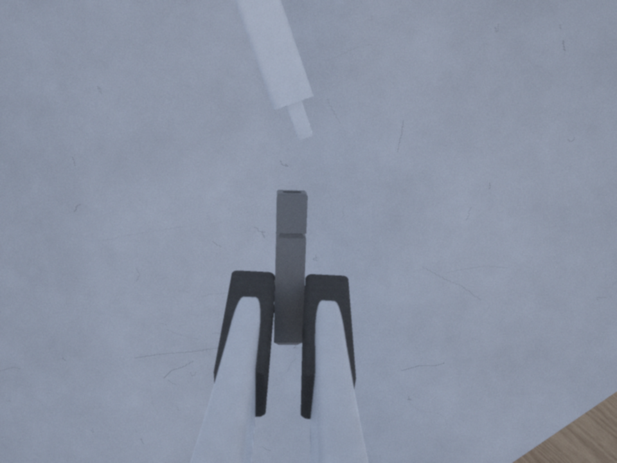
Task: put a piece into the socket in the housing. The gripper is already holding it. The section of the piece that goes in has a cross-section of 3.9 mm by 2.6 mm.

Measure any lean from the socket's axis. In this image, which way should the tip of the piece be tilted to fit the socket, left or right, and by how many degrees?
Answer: Left, 21 degrees
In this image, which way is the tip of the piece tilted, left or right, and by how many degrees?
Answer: Right, 21 degrees
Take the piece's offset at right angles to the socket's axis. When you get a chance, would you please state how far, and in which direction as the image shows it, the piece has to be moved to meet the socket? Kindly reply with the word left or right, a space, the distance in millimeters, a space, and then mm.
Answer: left 2.9 mm
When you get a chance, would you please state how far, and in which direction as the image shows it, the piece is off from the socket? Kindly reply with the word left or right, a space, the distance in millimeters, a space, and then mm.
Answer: right 2.9 mm
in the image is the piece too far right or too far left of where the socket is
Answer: too far right
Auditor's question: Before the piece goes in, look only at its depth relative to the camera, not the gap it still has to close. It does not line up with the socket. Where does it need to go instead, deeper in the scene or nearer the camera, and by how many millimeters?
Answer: Nearer the camera, 2.7 mm
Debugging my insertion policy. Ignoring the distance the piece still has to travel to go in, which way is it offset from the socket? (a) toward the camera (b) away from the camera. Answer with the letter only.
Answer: b
